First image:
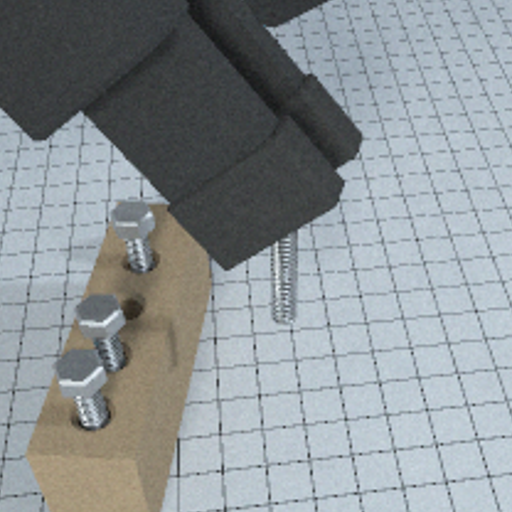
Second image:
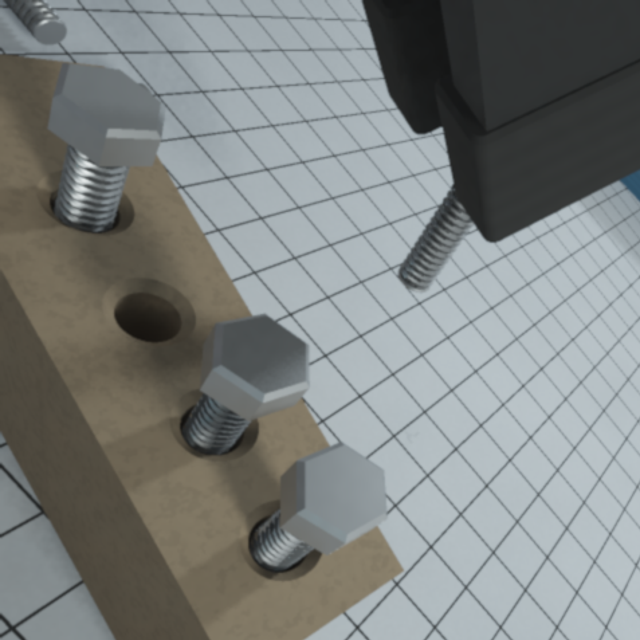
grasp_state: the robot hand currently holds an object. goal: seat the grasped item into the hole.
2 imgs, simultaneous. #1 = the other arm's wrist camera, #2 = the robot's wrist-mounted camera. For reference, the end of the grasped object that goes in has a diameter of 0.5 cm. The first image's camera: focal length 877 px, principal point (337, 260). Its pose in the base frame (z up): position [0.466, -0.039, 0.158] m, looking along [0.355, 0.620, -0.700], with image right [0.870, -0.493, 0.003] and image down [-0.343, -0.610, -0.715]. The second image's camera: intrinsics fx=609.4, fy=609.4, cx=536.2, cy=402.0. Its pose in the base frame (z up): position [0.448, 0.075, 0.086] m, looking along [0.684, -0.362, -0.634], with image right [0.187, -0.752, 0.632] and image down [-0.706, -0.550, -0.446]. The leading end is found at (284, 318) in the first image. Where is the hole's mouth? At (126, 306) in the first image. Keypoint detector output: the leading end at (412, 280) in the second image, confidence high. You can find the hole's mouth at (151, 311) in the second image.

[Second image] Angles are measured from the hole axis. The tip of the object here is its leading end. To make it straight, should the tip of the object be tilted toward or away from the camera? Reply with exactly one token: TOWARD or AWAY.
AWAY
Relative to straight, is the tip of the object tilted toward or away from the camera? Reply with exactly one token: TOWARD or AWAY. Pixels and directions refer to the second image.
TOWARD
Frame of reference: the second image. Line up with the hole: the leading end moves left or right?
left
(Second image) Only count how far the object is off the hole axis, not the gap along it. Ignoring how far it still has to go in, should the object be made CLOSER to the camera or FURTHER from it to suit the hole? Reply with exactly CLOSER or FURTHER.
CLOSER
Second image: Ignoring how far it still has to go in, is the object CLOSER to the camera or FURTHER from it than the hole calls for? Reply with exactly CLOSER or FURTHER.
FURTHER
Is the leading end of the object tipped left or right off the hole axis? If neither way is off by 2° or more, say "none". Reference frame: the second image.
right
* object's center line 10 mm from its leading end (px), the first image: (284, 278)
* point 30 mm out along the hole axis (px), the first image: (99, 192)
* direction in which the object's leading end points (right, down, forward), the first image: [-0.04, 0.80, 0.60]
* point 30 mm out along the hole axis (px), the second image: (251, 77)
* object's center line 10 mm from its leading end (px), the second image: (448, 227)
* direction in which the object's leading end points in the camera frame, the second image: [-0.57, 0.56, 0.60]
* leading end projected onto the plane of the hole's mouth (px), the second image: (404, 289)
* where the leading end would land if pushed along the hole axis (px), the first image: (284, 325)
